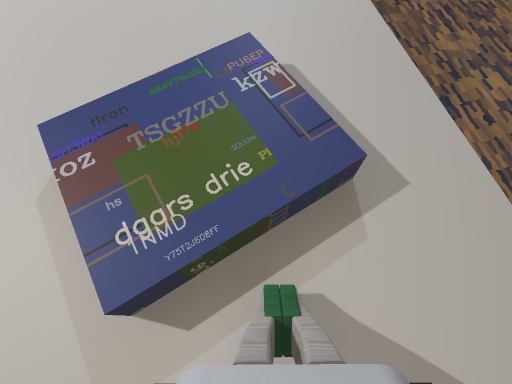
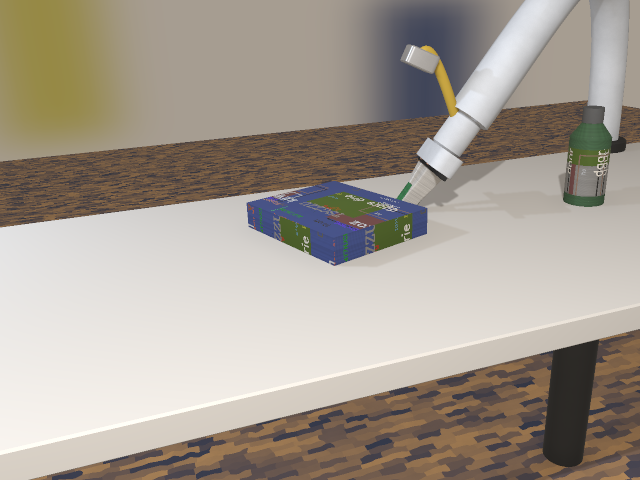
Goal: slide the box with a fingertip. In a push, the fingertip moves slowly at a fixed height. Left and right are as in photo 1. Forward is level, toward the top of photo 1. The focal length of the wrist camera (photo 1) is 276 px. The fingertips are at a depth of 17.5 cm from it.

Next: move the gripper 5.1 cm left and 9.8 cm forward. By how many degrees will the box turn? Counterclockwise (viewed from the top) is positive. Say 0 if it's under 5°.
0

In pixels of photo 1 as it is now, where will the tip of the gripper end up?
(209, 169)

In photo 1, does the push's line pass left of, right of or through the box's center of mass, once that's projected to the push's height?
Through it
